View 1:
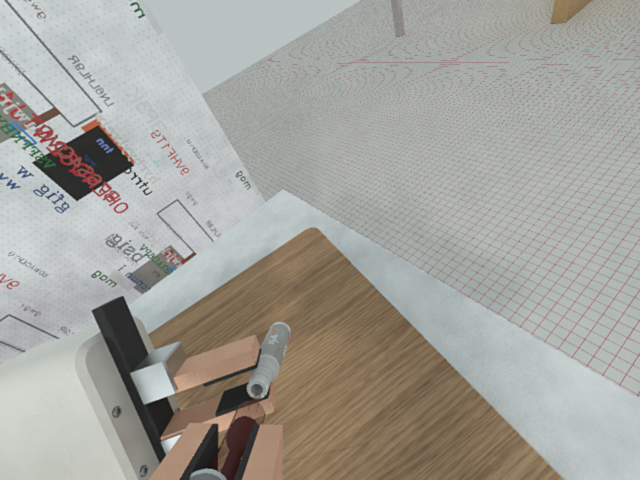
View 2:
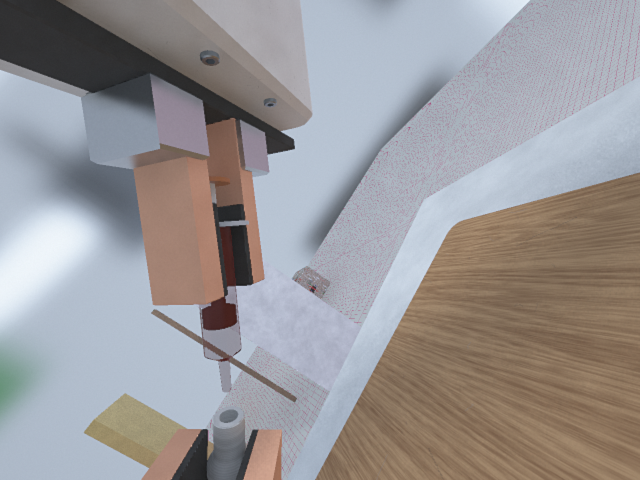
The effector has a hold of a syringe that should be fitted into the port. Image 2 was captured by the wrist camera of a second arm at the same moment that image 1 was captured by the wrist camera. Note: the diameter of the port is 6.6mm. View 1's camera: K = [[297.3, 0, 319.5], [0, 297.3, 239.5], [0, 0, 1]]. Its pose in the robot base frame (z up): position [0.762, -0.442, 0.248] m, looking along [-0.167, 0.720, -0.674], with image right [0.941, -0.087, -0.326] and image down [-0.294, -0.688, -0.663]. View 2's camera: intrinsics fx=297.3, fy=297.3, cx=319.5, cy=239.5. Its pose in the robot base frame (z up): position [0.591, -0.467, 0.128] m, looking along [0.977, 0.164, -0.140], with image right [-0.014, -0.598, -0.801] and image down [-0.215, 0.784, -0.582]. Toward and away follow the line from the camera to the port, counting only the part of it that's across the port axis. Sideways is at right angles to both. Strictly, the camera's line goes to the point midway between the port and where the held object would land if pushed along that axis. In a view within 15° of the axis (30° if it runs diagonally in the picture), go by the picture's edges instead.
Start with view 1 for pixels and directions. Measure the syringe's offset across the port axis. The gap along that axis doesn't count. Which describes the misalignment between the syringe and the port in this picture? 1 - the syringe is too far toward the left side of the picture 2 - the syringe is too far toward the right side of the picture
2
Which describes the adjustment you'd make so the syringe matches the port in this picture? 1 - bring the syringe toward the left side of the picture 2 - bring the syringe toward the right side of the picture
1
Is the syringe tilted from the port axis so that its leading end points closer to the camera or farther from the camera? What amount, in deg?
farther, 6°
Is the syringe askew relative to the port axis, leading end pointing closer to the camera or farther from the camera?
farther
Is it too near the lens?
Yes
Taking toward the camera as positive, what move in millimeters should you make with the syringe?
-3.1 mm
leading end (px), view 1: (257, 395)
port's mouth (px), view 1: (256, 389)
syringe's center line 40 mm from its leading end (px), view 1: (233, 458)
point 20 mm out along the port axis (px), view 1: (245, 418)
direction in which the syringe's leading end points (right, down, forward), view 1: [0.01, -0.04, 1.00]
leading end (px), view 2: (226, 389)
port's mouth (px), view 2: (228, 415)
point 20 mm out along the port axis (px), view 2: (227, 364)
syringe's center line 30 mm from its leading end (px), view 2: (219, 309)
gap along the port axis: 7.9 mm
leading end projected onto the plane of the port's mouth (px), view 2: (227, 409)
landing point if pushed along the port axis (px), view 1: (261, 385)
